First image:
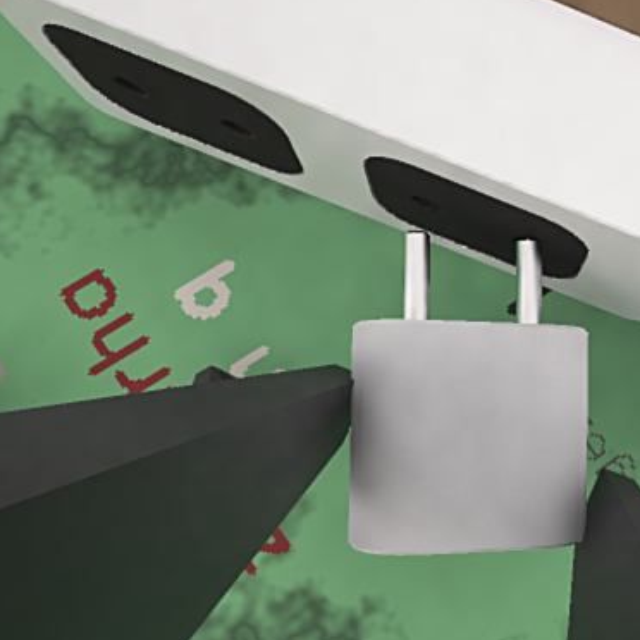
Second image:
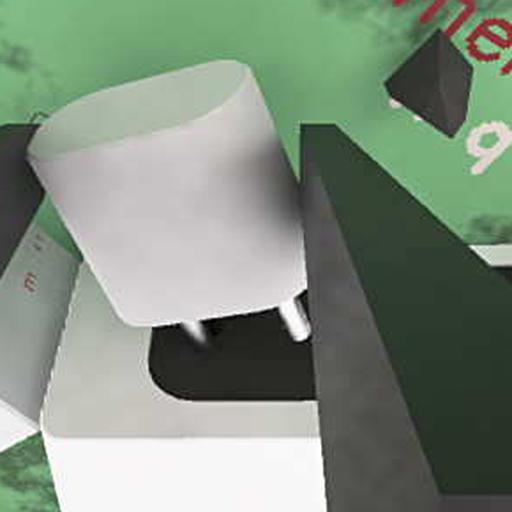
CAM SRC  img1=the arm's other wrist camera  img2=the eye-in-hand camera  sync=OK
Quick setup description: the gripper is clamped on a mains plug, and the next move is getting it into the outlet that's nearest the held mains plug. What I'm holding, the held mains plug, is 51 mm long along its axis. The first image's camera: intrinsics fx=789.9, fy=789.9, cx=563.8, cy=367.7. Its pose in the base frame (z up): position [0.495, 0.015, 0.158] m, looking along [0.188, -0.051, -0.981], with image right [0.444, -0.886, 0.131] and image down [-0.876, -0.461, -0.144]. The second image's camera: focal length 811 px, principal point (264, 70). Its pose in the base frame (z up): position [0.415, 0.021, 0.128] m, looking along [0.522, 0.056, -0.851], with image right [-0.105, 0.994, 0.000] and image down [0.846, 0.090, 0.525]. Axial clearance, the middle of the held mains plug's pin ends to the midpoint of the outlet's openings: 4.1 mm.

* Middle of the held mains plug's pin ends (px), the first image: (474, 236)
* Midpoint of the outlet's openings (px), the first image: (476, 224)
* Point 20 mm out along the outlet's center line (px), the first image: (434, 327)
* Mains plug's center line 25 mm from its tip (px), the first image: (472, 385)
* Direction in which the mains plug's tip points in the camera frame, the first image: [0.01, -1.00, 0.04]
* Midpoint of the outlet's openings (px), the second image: (258, 326)
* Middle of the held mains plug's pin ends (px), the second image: (251, 340)
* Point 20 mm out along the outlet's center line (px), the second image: (257, 249)
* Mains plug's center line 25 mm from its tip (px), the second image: (198, 233)
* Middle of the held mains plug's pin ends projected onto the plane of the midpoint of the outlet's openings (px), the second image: (251, 355)
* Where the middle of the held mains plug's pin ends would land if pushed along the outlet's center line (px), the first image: (483, 214)

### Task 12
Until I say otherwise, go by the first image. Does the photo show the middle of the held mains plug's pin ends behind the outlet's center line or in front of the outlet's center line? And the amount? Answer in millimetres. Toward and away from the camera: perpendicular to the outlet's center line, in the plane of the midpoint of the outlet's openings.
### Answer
7 mm in front

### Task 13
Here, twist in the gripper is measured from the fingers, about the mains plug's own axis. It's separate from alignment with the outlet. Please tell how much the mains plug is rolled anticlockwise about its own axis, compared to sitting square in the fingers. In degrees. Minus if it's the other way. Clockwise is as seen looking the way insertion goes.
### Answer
-11

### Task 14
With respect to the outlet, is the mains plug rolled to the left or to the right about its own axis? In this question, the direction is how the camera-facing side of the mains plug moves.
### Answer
Right

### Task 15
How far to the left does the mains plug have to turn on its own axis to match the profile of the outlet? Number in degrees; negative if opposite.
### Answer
10

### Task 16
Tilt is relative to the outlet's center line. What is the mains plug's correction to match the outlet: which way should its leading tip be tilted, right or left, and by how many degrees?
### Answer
Right, 21 degrees

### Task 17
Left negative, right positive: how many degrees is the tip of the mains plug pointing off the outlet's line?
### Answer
-21°

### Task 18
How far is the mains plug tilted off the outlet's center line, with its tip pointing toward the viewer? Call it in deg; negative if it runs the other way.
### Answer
5

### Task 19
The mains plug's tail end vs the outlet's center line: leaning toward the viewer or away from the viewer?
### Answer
Away

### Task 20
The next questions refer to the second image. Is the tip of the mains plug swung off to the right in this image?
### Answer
Yes.

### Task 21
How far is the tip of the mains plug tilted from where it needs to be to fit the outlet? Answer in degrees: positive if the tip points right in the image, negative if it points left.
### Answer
+20°
